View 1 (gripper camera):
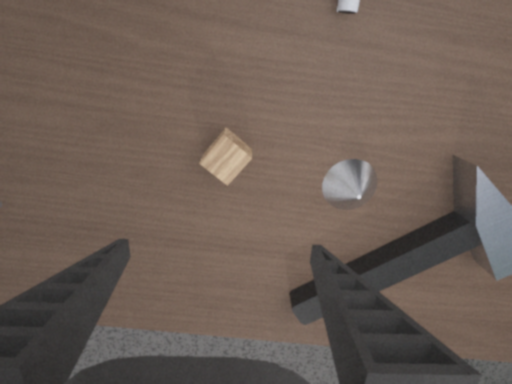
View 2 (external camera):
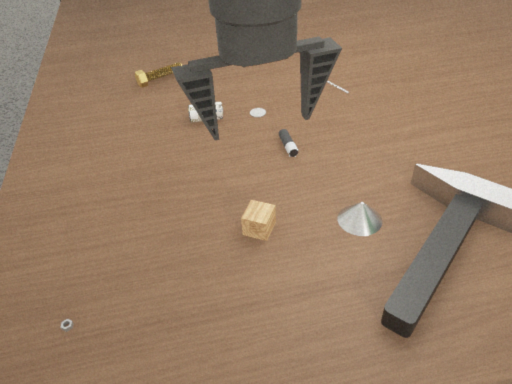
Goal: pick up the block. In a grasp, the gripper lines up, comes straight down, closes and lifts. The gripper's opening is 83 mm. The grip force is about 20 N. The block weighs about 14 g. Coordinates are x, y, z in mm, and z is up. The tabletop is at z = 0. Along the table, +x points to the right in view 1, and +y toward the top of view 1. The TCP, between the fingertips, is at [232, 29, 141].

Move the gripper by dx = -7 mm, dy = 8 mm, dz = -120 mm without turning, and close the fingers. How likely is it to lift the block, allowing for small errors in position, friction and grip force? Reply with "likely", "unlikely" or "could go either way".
likely

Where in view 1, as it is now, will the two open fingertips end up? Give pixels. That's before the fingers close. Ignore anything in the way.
[172, 155] and [275, 159]

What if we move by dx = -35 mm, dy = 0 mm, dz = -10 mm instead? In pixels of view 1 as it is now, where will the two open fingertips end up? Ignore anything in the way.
[63, 237] and [235, 242]

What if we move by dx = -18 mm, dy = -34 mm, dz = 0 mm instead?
[104, 306] and [271, 310]

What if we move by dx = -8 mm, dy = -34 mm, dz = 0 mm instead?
[124, 306] and [289, 309]

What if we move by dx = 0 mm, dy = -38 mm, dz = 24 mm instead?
[123, 354] and [314, 357]

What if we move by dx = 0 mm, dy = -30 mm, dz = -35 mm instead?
[158, 258] and [296, 262]

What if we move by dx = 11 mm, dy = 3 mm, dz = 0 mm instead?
[153, 242] and [335, 248]

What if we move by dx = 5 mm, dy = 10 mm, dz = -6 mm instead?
[142, 222] and [320, 228]

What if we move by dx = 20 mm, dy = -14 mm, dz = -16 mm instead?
[184, 252] and [341, 257]
